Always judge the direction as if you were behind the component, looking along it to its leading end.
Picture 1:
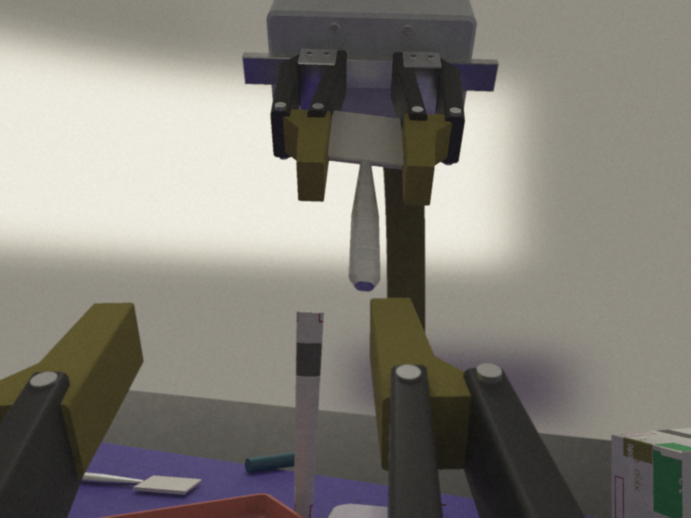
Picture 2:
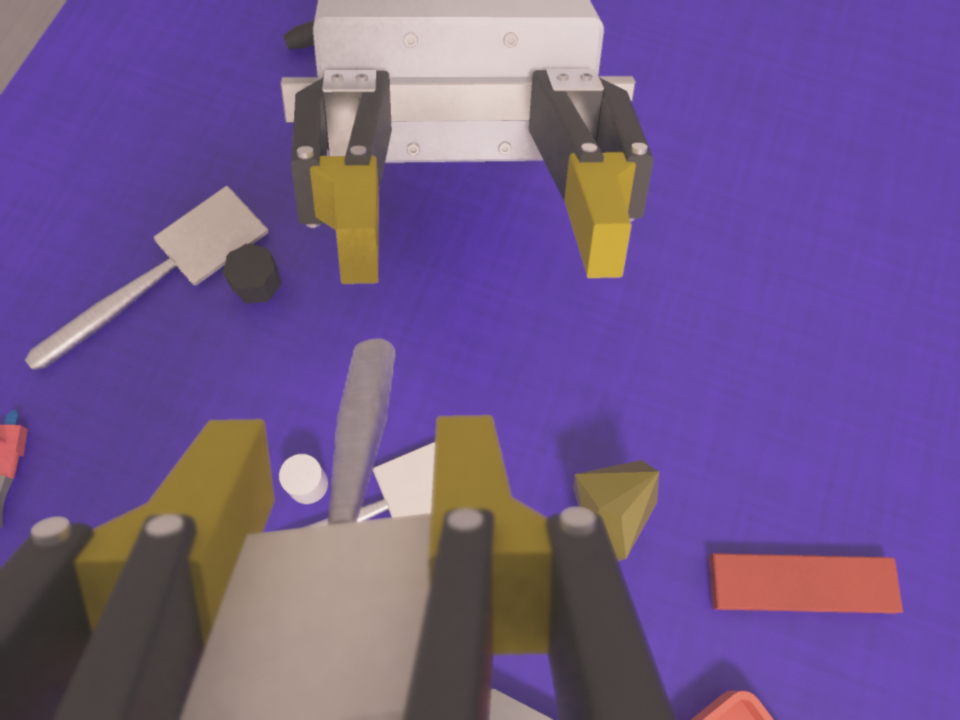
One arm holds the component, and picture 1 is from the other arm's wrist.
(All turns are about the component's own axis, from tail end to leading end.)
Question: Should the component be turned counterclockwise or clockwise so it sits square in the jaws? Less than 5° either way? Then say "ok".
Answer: Clockwise
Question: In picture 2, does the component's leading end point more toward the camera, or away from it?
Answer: Away
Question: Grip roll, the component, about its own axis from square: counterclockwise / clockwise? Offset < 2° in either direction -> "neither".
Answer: Counterclockwise
